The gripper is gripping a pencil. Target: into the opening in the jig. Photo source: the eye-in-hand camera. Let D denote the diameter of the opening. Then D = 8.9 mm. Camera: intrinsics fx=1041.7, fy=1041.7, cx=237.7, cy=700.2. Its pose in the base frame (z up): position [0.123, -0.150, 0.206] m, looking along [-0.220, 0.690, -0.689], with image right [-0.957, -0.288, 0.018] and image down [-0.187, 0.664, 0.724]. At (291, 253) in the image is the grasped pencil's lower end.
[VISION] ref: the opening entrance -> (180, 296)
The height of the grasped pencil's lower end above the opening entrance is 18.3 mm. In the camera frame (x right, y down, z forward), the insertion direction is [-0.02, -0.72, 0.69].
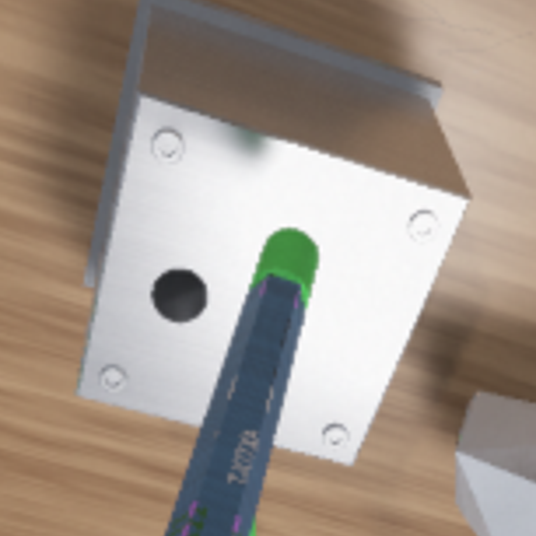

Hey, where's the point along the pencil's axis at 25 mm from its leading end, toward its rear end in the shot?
(262, 351)
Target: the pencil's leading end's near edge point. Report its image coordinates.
(291, 231)
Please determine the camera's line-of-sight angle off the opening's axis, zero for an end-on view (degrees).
25
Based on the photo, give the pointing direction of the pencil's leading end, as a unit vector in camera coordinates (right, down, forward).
[0.17, -0.74, 0.65]
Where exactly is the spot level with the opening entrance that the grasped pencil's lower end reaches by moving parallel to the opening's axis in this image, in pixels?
(284, 199)
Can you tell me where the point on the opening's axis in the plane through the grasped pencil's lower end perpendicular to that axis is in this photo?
(177, 354)
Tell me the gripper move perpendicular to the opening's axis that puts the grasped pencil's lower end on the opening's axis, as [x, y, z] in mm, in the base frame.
[11.0, 18.3, 0.0]
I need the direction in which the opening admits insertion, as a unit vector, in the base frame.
[0.00, 0.00, -1.00]
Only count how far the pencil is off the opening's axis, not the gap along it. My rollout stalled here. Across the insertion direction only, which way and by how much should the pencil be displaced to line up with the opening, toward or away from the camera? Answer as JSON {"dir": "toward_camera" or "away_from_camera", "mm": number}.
{"dir": "away_from_camera", "mm": 14}
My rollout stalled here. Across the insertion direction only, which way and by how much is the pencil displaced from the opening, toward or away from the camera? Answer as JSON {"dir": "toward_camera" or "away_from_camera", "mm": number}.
{"dir": "toward_camera", "mm": 14}
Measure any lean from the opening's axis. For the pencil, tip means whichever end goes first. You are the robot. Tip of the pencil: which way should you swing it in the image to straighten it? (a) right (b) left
b
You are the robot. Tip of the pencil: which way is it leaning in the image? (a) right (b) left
a
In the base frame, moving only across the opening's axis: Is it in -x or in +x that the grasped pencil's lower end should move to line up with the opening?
+x
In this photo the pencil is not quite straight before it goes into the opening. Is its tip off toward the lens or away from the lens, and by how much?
Toward the lens, 2°
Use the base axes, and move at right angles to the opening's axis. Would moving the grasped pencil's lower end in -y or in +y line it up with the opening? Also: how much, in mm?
18 mm +y
